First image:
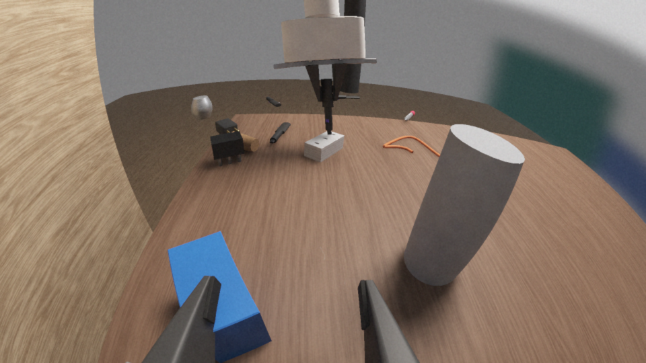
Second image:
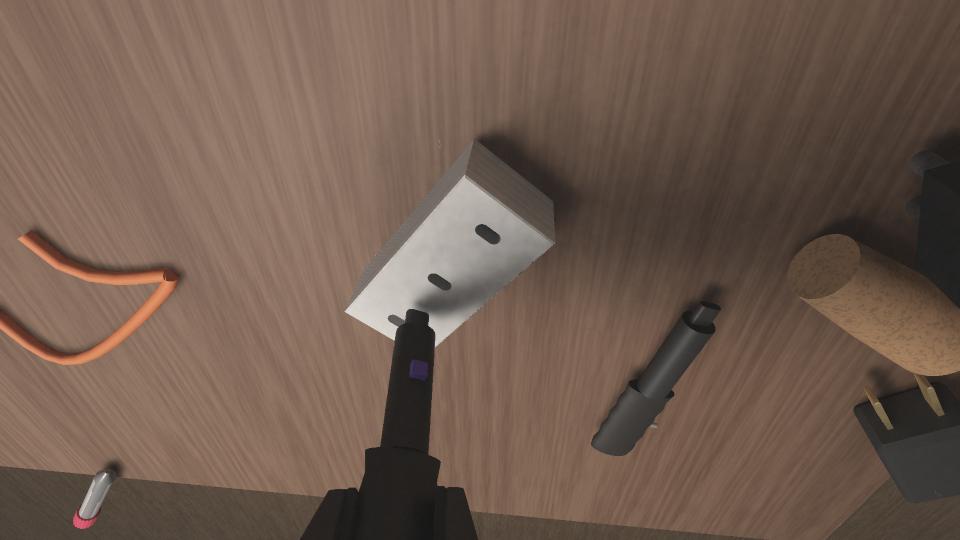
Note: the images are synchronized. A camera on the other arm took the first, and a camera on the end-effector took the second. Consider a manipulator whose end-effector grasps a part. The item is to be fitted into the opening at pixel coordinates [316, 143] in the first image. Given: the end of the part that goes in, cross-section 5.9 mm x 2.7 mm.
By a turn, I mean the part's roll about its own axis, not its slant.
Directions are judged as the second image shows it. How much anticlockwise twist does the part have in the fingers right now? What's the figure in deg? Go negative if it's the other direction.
-24
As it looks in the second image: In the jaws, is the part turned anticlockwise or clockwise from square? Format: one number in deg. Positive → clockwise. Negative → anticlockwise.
24
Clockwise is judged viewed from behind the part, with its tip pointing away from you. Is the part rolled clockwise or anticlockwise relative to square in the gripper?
clockwise
